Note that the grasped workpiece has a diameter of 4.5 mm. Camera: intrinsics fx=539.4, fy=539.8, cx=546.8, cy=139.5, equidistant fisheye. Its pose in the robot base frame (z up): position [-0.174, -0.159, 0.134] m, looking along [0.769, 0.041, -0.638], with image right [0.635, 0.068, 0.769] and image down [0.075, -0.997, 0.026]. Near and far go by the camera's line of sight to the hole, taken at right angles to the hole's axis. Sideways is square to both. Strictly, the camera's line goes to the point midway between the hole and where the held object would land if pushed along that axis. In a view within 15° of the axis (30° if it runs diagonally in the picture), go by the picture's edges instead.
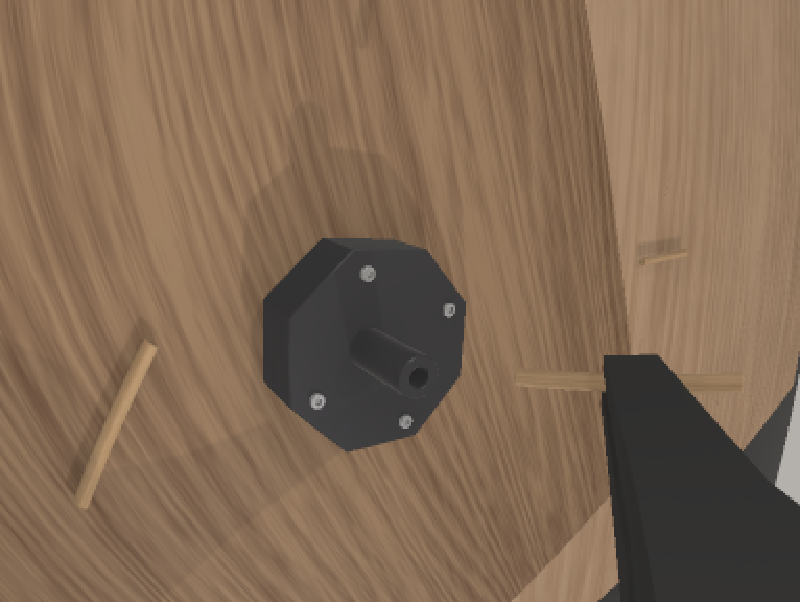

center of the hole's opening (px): (419, 377)
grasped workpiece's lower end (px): (517, 376)
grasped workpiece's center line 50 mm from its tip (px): (723, 383)
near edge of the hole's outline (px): (411, 374)
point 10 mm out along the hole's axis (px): (445, 391)
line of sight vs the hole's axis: 44°
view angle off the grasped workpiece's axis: 65°
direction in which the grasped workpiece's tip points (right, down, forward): [-0.92, 0.10, 0.37]
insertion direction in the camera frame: [-0.77, -0.03, 0.64]
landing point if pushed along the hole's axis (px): (473, 358)

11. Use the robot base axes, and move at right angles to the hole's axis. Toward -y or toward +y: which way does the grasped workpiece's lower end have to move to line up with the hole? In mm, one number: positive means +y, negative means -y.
-1.4

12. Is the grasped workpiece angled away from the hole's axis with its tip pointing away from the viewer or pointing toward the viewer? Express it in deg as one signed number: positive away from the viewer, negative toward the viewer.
-10

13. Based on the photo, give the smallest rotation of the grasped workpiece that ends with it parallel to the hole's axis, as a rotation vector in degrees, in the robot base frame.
[9, -17, 0]

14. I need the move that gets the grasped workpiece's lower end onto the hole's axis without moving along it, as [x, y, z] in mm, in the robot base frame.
[-18.1, -1.4, 0.0]

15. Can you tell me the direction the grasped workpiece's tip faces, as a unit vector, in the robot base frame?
[-0.29, -0.15, -0.94]

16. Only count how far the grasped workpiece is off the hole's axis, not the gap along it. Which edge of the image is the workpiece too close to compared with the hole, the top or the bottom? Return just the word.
top

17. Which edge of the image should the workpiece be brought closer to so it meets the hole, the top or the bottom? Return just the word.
bottom

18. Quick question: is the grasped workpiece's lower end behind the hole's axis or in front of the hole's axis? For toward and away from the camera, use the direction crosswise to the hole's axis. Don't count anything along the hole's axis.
behind

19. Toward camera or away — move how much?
14.6 mm toward the camera.
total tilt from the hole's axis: 19°
